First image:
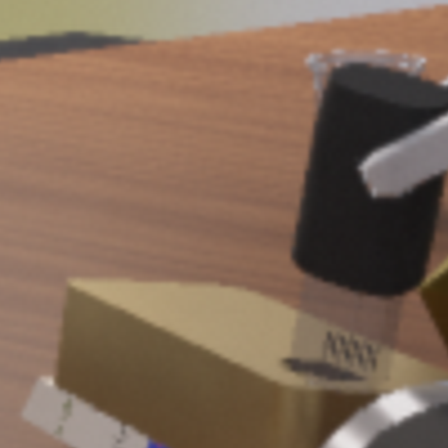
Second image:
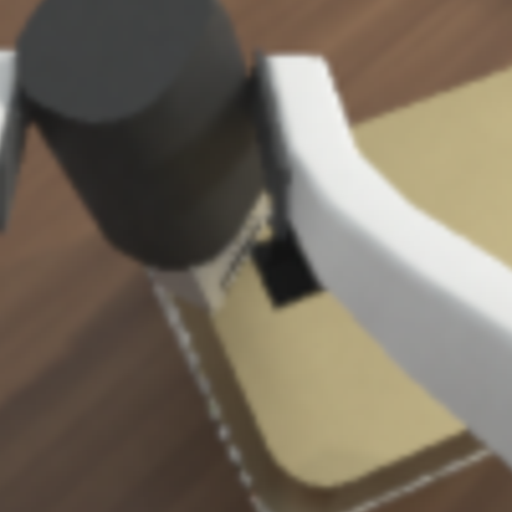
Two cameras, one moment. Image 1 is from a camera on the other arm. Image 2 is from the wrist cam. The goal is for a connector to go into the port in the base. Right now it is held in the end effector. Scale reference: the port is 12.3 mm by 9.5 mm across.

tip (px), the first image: (338, 374)
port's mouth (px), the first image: (324, 369)
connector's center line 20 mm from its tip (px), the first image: (364, 235)
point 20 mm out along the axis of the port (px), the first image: (345, 225)
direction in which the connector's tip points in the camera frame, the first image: [-0.23, 0.90, 0.36]
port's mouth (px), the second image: (314, 256)
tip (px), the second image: (215, 250)
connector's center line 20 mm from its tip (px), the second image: (172, 156)
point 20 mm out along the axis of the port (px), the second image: (342, 163)
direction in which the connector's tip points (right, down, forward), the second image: [0.23, 0.60, 0.77]
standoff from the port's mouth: 2 mm
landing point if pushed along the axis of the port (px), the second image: (214, 256)
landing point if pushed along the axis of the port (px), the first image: (336, 385)
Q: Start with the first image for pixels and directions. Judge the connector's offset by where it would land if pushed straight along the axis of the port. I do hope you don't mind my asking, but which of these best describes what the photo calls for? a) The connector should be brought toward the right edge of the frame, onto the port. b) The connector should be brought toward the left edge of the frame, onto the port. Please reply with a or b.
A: b
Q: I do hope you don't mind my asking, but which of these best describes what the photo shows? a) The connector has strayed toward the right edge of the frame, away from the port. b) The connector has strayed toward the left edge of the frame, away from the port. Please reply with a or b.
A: a
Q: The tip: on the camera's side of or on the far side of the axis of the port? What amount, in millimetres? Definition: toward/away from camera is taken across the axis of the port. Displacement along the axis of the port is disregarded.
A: 10 mm to the camera's side
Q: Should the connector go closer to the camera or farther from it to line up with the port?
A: Farther
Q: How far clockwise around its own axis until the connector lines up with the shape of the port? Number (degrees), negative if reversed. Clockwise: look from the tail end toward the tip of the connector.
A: 36
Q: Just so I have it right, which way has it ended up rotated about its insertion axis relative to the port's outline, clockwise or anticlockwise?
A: Anticlockwise
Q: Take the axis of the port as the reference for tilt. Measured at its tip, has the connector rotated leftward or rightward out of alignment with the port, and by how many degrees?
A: Leftward, 2°
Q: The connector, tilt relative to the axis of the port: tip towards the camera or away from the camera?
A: away
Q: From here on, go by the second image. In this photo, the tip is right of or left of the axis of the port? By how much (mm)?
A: 10 mm left
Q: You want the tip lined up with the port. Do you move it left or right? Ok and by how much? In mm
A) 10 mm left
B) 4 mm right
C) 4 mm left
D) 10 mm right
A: D
